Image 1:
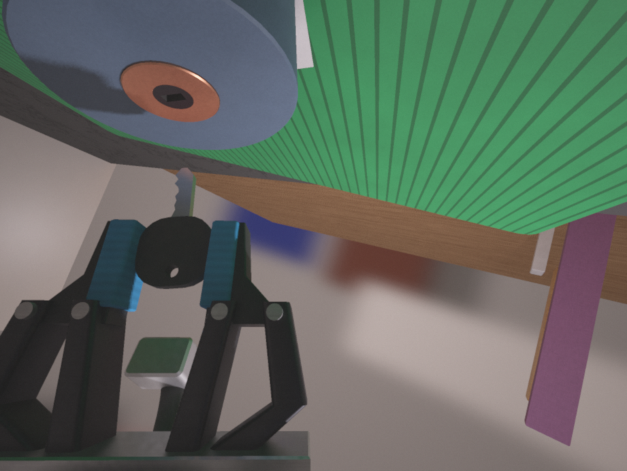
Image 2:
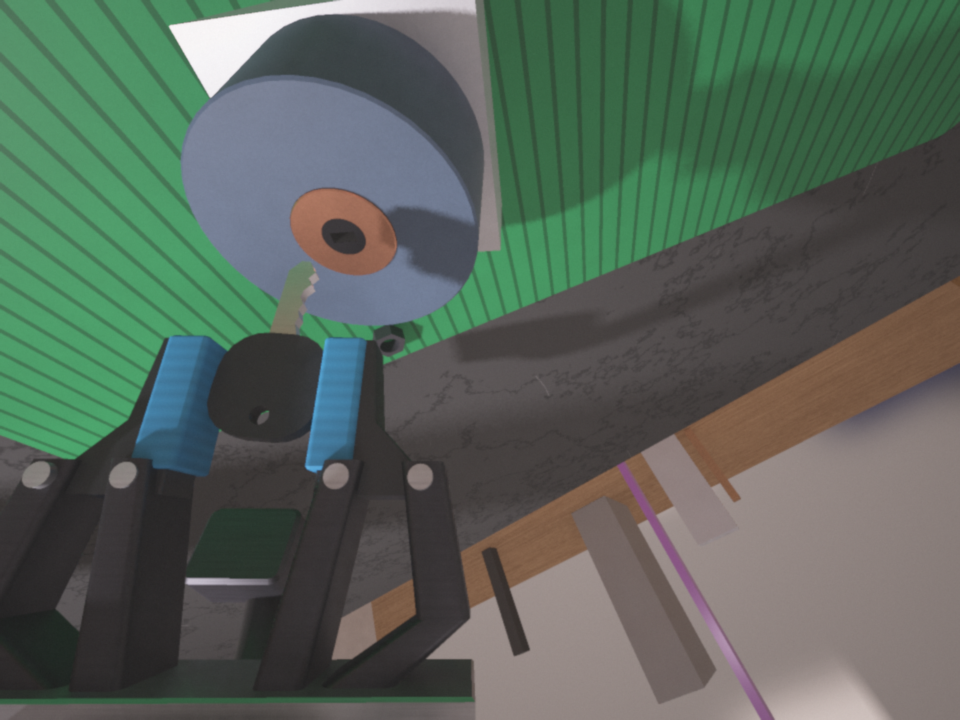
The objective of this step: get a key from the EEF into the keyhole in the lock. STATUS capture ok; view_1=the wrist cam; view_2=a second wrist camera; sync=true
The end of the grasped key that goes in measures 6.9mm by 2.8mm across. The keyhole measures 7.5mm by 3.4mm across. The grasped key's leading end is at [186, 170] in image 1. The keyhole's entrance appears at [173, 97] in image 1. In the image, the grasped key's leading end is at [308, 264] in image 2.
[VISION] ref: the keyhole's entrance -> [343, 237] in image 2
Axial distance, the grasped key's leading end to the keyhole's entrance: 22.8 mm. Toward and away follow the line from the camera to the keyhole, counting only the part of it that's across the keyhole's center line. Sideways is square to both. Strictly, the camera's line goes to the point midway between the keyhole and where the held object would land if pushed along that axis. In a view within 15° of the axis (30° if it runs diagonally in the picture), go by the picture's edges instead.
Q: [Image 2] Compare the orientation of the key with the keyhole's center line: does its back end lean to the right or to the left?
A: Right
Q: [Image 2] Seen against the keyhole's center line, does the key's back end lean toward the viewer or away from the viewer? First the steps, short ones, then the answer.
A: Leading end at [308, 264]
30 mm back along its center line: [274, 378]
If it were straight, that would be at [266, 364]
The difference has a component of 14.4 px away from the viewer
At about 2.37 px/mm, that's 14.4 / 2.37 = 6.1 mm
Its back end leans asin(6.1 / 30) = 12° that way, so its leading end points toward the viewer
So: Away
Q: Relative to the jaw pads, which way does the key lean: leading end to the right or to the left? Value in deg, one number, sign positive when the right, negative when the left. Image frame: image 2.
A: 5
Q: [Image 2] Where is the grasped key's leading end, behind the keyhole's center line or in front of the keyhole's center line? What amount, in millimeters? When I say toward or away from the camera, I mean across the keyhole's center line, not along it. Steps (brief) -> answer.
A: Image 2: leading end at [308, 264], keyhole at [343, 237]
Image 1: leading end at [186, 170], keyhole at [173, 97]
Let g be the gap along the axis, d the offset away from image 2's camera, and s the offset to the right in image 2
s ≈ -5.6 mm
In image 2 it looks 9.6 mm out along the axis: 0.67 g + 0.74 d + 0.02 s = 9.6
In image 1 it looks 23.4 mm out along the axis: 0.83 g - 0.55 d - 0.03 s = 23.4
Solving: g = 22.9 mm, d = -7.6 mm
So: 7.6 mm in front
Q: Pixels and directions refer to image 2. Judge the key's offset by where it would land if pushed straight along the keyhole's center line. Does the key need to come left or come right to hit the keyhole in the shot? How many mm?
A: Right, 5.6 mm
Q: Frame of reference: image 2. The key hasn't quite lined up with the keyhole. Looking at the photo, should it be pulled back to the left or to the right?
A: It should be pulled back to the right.
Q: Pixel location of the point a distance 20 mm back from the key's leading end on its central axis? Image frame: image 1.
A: [180, 219]
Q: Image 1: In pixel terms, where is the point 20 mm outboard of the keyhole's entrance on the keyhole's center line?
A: [171, 151]
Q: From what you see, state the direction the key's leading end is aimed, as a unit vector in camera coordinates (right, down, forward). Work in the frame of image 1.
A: [-0.08, -0.92, 0.37]
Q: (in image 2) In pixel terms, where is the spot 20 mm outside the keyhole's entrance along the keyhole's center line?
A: [326, 284]
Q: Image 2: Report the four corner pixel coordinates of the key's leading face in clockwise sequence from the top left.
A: [302, 261], [310, 261], [314, 268], [306, 267]
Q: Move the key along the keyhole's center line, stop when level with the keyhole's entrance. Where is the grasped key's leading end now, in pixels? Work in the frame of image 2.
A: [331, 209]
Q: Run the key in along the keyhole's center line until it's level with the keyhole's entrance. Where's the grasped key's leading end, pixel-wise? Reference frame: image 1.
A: [188, 113]
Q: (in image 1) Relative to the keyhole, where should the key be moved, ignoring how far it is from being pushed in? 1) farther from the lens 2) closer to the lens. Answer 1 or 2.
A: 2
